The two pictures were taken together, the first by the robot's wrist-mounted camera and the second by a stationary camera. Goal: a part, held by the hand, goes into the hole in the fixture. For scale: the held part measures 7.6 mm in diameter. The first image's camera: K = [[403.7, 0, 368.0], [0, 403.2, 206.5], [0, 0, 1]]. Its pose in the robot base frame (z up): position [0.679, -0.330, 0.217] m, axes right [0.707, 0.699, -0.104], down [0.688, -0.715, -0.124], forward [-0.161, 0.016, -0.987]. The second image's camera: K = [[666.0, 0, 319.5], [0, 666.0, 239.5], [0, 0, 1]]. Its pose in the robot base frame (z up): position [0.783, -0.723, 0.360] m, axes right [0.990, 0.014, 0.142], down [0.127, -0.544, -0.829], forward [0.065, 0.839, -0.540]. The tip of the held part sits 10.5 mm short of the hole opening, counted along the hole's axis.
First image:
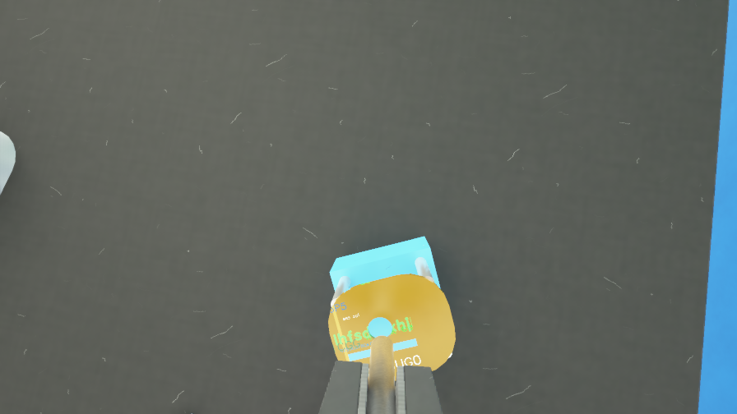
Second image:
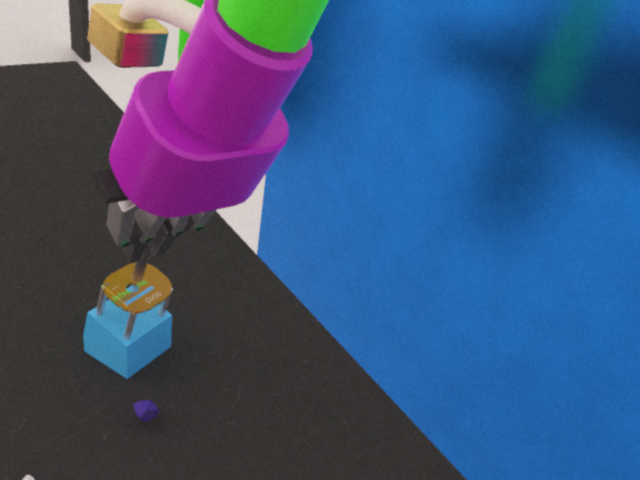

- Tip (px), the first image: [382, 346]
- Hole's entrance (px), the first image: [380, 329]
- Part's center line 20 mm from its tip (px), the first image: [381, 377]
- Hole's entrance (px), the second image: [132, 287]
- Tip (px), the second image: [137, 278]
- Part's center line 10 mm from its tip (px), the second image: [140, 268]
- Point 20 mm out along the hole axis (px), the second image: [137, 267]
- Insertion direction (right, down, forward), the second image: [-0.35, 0.70, 0.62]
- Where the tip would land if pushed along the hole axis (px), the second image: [134, 288]
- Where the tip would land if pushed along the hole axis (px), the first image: [382, 332]

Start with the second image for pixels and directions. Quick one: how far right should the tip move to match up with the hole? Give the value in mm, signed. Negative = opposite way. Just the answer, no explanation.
-1.6

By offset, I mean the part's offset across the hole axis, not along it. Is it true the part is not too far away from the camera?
Yes

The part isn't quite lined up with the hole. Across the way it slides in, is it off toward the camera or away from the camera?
toward

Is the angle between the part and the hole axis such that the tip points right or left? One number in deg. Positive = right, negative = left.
0.0

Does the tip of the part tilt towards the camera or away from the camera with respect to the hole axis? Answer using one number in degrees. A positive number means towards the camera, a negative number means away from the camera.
0.0

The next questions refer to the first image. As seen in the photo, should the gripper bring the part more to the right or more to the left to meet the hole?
It should bring it more to the left.
